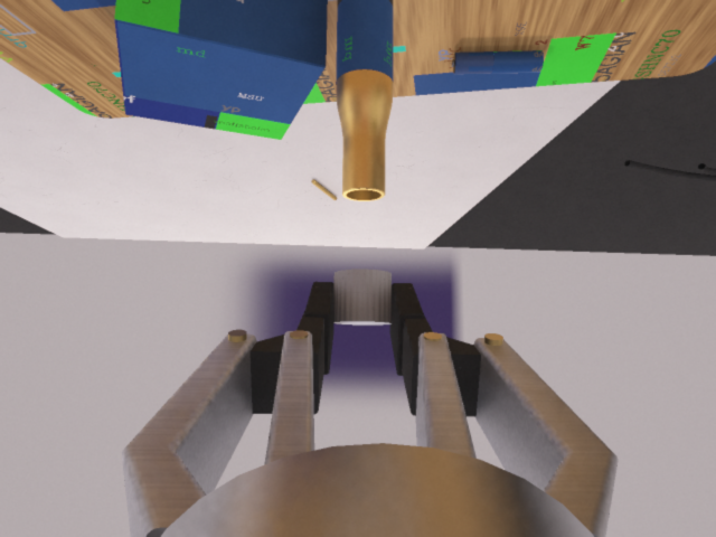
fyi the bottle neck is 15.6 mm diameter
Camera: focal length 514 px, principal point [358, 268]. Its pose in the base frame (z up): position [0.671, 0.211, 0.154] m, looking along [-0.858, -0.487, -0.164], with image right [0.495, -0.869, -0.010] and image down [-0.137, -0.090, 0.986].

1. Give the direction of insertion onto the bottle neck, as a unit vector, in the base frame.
[0.00, 0.00, -1.00]

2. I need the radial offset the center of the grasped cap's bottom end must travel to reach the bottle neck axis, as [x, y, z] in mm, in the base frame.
[-0.1, -0.1, 0.0]

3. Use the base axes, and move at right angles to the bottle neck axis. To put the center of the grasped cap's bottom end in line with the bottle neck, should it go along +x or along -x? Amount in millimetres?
-x, 0.1 mm

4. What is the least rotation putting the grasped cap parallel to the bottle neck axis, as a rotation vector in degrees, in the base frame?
[0, 0, 0]

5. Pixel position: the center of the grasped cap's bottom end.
[363, 273]

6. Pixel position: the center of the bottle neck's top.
[363, 195]

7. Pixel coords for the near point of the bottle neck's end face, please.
[363, 188]

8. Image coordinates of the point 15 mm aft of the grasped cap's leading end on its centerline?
[362, 316]

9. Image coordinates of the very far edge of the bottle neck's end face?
[363, 201]

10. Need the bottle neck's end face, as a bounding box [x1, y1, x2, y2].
[342, 188, 385, 201]

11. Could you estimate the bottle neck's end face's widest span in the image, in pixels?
43 px

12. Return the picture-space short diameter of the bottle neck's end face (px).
13 px

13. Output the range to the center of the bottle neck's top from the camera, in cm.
18.7 cm

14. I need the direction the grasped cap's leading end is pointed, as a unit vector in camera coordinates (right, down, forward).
[0.01, -0.99, 0.16]

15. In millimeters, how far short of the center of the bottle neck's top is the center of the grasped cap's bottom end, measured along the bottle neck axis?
28.5 mm

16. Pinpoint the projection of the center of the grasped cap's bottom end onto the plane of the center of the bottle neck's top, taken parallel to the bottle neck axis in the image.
[363, 195]

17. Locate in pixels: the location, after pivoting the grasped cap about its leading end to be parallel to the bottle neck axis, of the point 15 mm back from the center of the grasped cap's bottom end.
[362, 316]
